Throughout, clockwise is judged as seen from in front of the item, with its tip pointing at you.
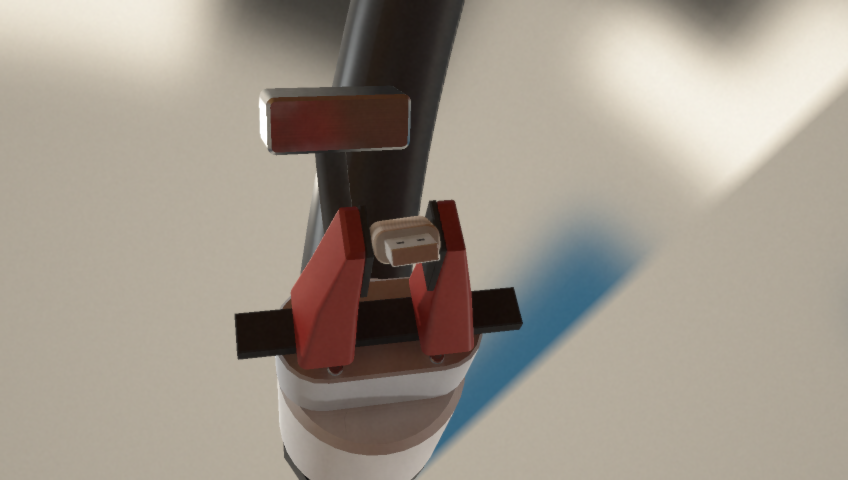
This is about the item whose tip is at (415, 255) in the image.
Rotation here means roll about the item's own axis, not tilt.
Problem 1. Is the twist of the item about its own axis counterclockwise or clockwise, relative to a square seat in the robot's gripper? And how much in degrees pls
counterclockwise, 4.2°

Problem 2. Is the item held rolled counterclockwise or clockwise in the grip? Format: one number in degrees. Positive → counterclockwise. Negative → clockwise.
4.2
